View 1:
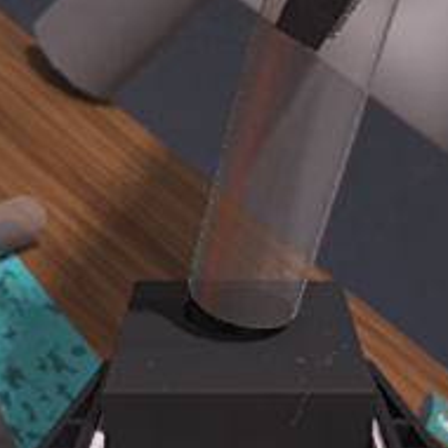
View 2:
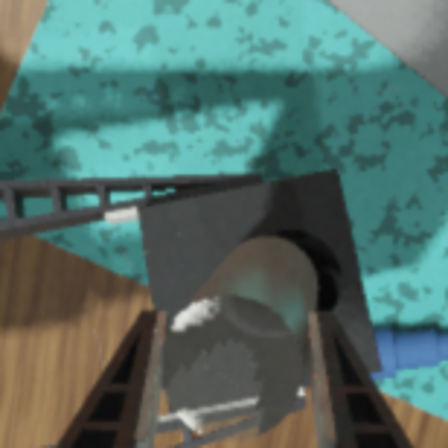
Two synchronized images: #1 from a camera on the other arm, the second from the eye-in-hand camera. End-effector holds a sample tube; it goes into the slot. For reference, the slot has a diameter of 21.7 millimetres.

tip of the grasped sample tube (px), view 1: (241, 300)
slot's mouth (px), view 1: (238, 309)
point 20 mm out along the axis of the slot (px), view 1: (238, 213)
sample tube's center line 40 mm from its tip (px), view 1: (299, 103)
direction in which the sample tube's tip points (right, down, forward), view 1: [-0.24, 0.89, 0.38]
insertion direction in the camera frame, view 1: [0.00, 0.96, 0.29]
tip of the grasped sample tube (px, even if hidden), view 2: (267, 286)
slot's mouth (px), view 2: (291, 280)
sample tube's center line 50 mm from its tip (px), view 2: (242, 341)
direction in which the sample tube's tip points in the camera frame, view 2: [0.10, 0.03, 0.99]
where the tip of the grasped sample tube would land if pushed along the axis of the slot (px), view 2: (268, 288)
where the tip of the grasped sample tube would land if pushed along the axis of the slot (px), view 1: (241, 321)

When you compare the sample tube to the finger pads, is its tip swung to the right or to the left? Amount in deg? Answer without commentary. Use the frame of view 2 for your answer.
right, 6°

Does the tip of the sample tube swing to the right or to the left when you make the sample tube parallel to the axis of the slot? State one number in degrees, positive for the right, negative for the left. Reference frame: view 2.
-3

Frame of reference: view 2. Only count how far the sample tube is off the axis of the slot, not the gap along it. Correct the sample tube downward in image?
No

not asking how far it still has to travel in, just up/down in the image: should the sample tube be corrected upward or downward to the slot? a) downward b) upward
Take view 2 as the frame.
b

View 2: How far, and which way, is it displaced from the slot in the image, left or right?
5.0 mm left

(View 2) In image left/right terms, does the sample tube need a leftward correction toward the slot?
No

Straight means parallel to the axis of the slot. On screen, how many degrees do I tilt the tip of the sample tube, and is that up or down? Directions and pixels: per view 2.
15°, down

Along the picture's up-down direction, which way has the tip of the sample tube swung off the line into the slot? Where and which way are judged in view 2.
Upward
